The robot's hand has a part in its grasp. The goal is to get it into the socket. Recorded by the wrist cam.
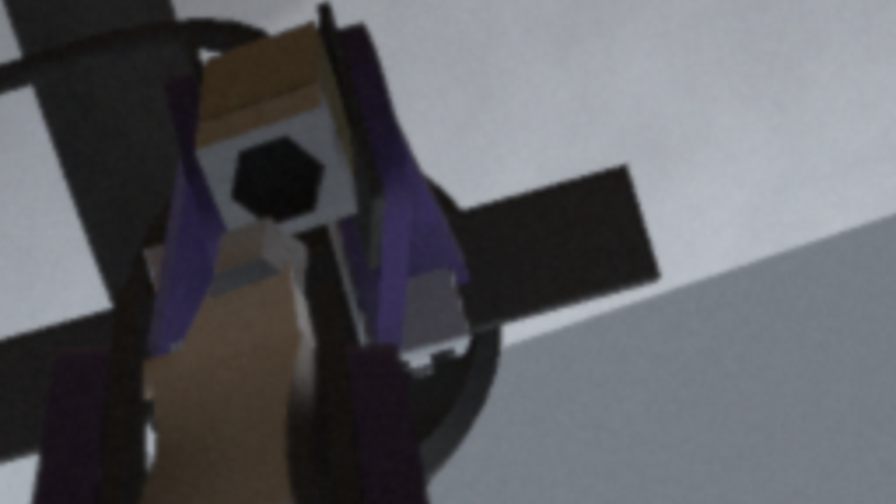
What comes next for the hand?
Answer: Swing the part's back end 2.7° right and 2.3° farther from the camera, pivoting on its leading end. Roll it 2.2° clockwise, as seen from its back end. Shift the part 1.5 mm right and 1.9 mm farther from the camera. Then guide it straight in.
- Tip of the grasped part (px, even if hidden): (260, 261)
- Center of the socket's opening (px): (277, 181)
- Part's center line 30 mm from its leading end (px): (237, 438)
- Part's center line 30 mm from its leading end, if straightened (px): (257, 453)
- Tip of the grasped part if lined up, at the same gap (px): (277, 280)
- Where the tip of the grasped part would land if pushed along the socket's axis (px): (262, 163)
